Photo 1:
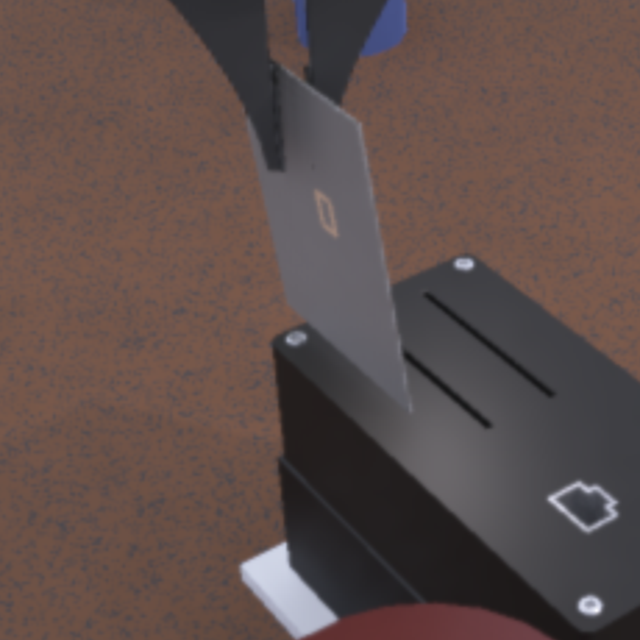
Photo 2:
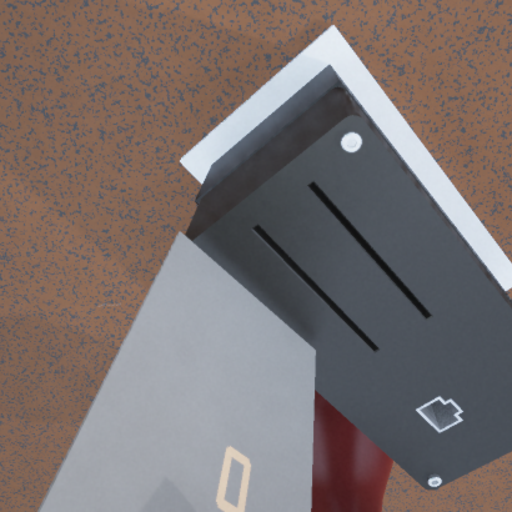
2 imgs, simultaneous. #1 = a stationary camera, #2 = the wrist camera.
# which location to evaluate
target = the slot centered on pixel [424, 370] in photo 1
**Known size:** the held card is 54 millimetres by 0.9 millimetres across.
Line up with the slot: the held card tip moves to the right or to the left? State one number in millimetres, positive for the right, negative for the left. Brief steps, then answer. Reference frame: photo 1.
Tip at (347, 356), slot at (424, 370)
Gap along the axis ≈ 2.9 mm
Pushed straight in, it lands at (348, 365)
Its miss has a component of 75.3 px to the left
Scale that way ≈ 4.05 px/mm
Offset = 75.3 / 4.05 = 18.6 mm
Answer: +18.6
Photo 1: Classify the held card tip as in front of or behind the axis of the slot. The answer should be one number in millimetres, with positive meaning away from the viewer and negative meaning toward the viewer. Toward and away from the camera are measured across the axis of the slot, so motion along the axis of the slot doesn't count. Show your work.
Photo 1: tip at (347, 356), slot at (424, 370)
Photo 2: tip at (251, 295), slot at (320, 293)
Let g be the gap along the axis, d the offset away from photo 1's camera, and s the offset to the right in photo 1
s ≈ -18.6 mm
In photo 1 it looks 4.6 mm out along the axis: 0.79 g + 0.62 d + 0.02 s = 4.6
In photo 2 it looks -1.2 mm out along the axis: 0.58 g - 0.82 d - 0.04 s = -1.2
Solving: g = 2.9 mm, d = 4.4 mm
Answer: +4.4
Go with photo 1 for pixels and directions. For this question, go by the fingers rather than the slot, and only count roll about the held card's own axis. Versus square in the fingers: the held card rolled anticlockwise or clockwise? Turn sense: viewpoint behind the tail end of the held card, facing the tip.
Anticlockwise
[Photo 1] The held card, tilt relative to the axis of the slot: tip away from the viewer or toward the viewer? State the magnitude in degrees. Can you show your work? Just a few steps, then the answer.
If it were straight, the held card would be seen about 53° from end-on
It's seen about 48° from end-on
Its tail end leans 53 - 48 = 5° toward the viewer, so its tip points away from the viewer
Answer: 5° away
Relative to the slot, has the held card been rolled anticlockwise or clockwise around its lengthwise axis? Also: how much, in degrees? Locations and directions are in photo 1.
1° anticlockwise
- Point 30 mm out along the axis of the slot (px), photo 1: (418, 271)
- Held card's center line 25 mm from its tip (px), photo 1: (332, 280)
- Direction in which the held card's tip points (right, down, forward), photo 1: [0.09, 0.79, 0.60]
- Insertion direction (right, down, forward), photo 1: [0.02, 0.85, 0.52]
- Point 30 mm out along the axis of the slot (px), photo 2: (328, 371)
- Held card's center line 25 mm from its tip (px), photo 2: (236, 367)
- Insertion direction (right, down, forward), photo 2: [0.00, -0.42, 0.91]
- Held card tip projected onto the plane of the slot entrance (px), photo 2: (252, 289)
